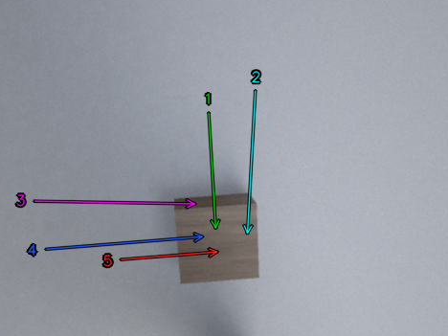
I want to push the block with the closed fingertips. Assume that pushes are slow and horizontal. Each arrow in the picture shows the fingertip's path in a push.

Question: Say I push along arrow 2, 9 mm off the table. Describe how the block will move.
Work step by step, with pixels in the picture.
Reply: The push goes from (255, 90) to (247, 233).
In the picture, it goes mostly down.
The center of mass is at (215, 237).
The push's line passes right of the center of mass.
Pushing down, right of the center of mass, turns it clockwise.
Answer: It slides, and turns clockwise by about 35° (seen from above).
